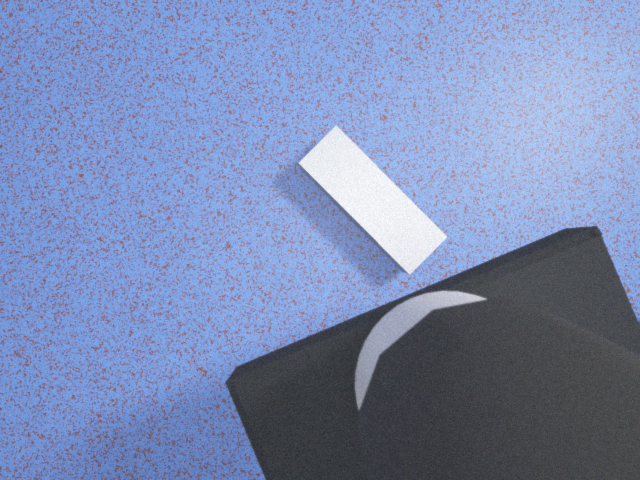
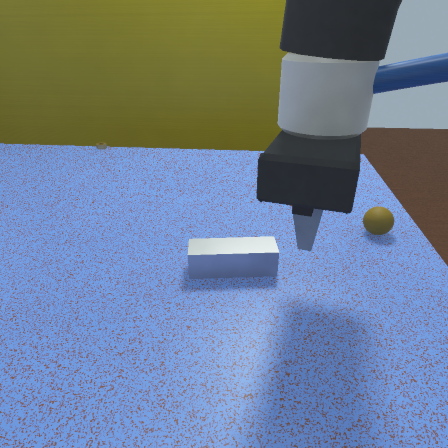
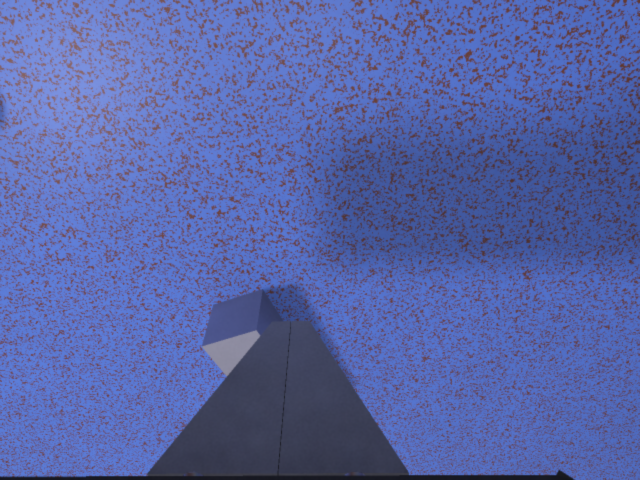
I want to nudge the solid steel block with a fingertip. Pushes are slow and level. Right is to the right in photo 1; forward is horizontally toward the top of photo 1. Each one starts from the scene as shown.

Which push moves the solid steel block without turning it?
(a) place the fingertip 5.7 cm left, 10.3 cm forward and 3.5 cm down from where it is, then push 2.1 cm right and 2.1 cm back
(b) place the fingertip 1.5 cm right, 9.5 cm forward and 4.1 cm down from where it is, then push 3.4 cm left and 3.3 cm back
(a)

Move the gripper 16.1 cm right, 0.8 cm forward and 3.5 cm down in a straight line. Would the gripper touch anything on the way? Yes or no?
Yes

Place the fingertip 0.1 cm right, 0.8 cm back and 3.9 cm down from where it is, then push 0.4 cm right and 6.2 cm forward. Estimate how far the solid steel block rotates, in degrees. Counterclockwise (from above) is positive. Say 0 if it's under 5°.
27

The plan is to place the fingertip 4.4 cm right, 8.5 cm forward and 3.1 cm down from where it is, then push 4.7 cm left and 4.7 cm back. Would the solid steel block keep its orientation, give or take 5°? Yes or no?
No

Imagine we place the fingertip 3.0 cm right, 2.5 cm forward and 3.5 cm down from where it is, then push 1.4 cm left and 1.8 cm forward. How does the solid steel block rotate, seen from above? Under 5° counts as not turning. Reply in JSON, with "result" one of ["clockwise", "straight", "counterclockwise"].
{"result": "straight"}
